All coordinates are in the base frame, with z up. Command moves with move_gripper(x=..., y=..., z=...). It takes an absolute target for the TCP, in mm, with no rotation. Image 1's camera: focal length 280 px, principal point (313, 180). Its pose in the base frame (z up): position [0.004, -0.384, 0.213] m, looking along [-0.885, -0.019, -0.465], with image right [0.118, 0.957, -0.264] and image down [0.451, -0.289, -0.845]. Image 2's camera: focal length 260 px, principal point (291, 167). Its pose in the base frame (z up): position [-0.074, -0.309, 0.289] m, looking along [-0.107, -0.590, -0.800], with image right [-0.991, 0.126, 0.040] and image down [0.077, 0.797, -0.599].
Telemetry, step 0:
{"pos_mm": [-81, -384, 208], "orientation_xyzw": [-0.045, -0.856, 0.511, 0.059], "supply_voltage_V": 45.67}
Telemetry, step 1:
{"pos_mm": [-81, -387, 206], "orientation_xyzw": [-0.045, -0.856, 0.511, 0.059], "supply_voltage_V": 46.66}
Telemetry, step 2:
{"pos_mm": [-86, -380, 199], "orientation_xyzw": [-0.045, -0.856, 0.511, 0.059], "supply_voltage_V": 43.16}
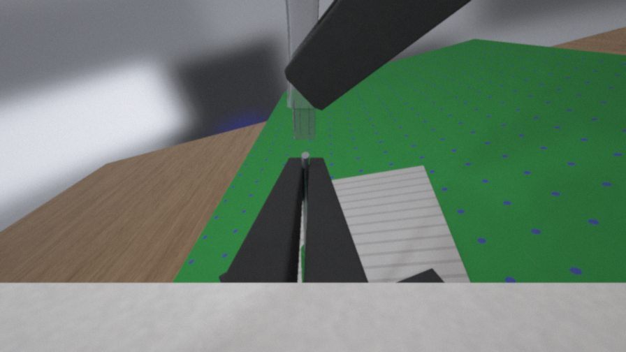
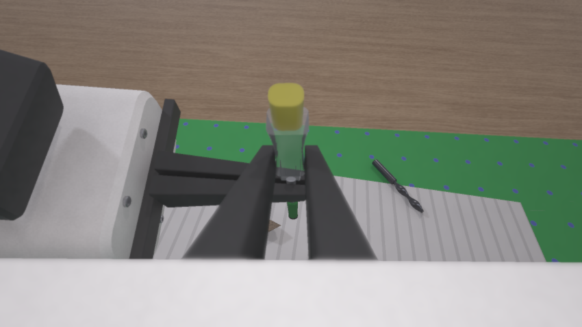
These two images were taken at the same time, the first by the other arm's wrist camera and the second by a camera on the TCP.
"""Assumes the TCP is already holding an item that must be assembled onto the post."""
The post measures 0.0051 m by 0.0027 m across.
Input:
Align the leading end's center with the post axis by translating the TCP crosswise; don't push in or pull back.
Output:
move_gripper(x=-86, y=-380, z=199)
